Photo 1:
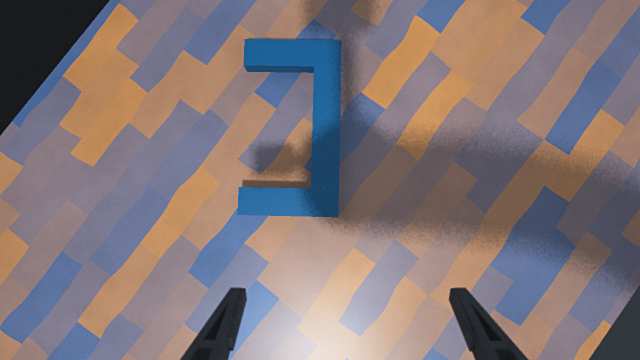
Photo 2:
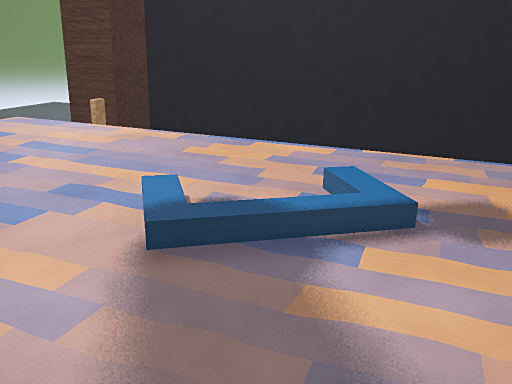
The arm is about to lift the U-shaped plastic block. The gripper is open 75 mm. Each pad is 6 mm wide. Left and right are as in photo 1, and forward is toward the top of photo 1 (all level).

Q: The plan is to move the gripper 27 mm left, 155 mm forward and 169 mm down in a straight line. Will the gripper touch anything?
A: Yes.
